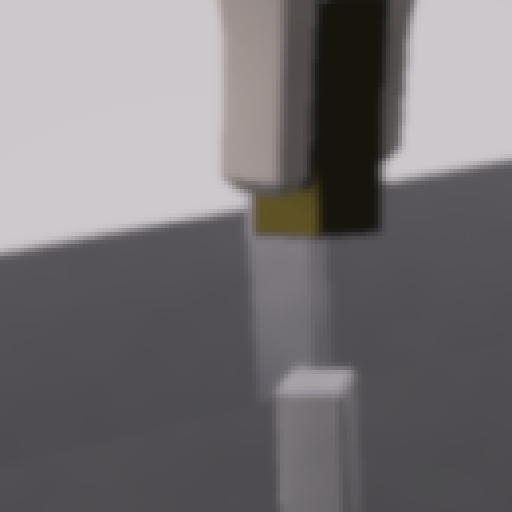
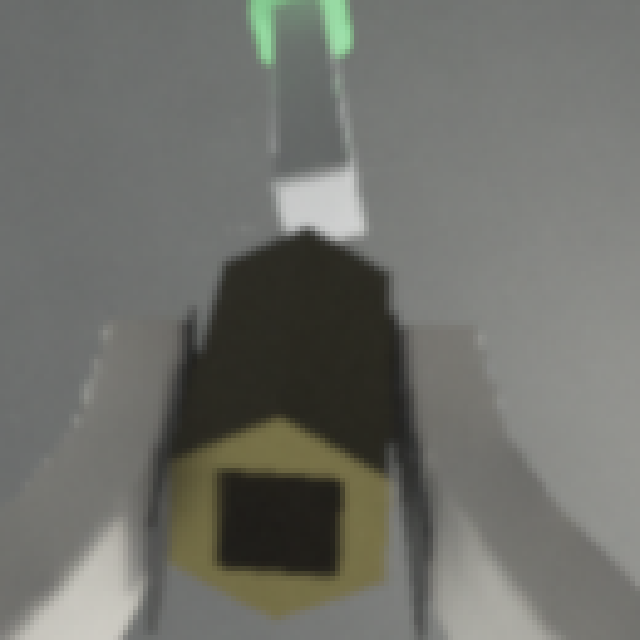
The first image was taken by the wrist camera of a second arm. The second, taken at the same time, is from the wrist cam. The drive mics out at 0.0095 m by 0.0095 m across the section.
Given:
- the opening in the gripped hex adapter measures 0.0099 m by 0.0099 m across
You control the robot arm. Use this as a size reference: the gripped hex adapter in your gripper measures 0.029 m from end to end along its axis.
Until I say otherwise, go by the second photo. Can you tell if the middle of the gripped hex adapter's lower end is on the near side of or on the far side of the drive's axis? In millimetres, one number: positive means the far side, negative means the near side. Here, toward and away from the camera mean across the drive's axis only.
0.2
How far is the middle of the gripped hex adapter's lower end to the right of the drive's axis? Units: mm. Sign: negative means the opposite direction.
-2.4
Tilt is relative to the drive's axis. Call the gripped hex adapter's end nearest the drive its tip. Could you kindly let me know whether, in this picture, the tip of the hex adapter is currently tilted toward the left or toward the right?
The tip is tilted toward the right.
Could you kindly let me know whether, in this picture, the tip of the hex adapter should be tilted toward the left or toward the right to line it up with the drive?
The tip should be tilted toward the left.
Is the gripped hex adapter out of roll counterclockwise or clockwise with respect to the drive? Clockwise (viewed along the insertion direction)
Clockwise
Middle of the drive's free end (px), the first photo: x=315, y=378
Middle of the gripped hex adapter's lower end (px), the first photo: x=315, y=230
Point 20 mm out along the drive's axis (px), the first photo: x=309, y=234
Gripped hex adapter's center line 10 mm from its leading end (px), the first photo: x=316, y=153
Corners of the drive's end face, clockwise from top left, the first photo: x=294, y=368, x=351, y=370, x=338, y=389, x=279, y=387
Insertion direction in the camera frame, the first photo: [0.07, 0.93, 0.35]
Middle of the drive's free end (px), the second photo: x=319, y=210
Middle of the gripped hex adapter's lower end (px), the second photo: x=306, y=307
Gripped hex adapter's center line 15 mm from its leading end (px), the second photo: x=293, y=402
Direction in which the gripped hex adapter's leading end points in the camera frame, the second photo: [0.08, -0.34, 0.94]
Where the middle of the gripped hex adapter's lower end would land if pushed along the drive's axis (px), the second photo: x=299, y=213
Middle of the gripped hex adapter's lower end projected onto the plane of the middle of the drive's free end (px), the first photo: x=321, y=373
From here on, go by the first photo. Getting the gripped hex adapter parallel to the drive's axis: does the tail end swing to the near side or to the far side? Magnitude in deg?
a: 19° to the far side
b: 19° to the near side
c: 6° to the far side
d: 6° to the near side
d
